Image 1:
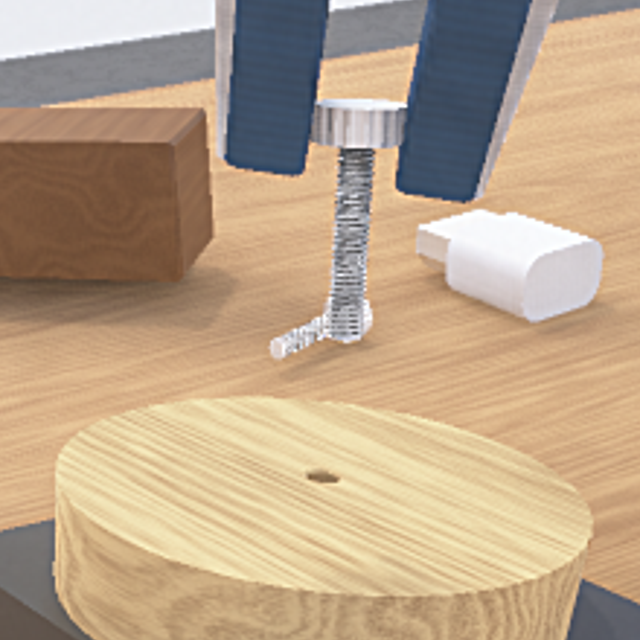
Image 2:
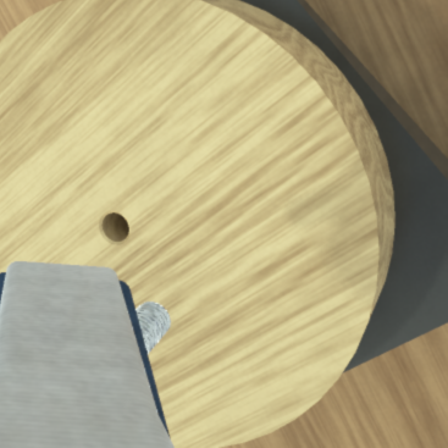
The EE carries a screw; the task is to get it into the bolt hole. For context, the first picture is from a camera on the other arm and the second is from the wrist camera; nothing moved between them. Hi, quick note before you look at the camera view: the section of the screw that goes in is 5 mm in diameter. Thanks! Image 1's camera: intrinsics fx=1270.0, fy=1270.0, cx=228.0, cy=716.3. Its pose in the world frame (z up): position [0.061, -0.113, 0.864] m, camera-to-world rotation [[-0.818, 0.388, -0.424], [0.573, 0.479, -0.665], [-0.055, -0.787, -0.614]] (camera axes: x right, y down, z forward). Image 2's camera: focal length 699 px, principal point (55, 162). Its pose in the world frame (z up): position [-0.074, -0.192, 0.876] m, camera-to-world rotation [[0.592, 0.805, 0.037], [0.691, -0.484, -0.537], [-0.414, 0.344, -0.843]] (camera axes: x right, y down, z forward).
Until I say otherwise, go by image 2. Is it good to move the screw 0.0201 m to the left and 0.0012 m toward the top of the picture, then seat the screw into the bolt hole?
Not yet. Swing the screw's tail end 4 degrees toward the top of the picture, pivoting on its tip. Then make that move, and guide it straight in.
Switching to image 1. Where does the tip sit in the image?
(344, 337)
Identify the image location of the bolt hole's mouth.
(323, 475)
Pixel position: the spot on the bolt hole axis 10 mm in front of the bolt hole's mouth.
(331, 414)
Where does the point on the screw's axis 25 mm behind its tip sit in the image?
(357, 137)
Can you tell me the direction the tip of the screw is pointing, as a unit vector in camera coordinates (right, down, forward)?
[-0.02, 0.85, 0.53]
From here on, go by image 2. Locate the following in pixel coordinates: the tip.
(154, 317)
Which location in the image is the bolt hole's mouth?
(114, 228)
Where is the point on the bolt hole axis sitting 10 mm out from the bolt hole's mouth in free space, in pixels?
(87, 244)
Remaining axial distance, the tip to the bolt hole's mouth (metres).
0.0271 m
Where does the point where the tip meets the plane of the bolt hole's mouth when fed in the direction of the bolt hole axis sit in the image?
(221, 255)
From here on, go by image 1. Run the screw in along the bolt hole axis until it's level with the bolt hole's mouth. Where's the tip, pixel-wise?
(320, 522)
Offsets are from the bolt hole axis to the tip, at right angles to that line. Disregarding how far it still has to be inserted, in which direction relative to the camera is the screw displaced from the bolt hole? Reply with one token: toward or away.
toward
